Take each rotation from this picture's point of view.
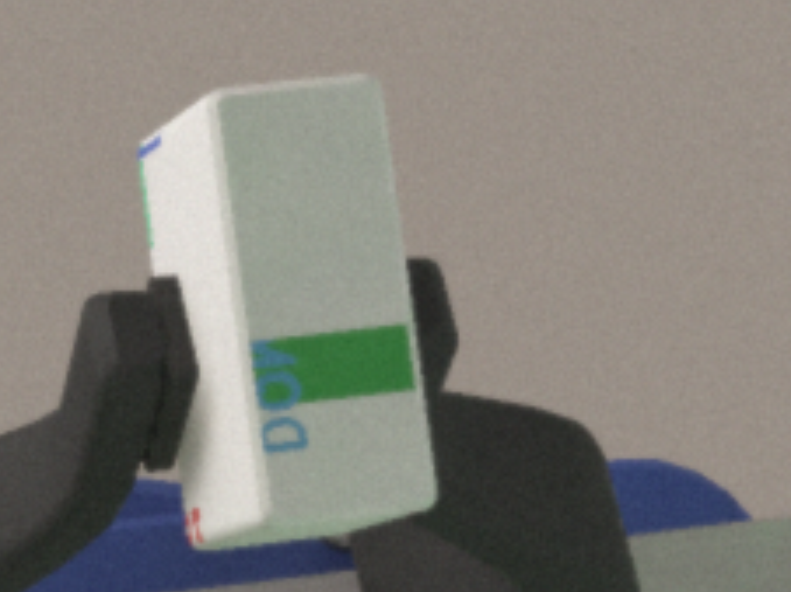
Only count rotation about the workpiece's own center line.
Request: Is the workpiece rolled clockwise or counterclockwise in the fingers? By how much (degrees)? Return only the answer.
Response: 0°
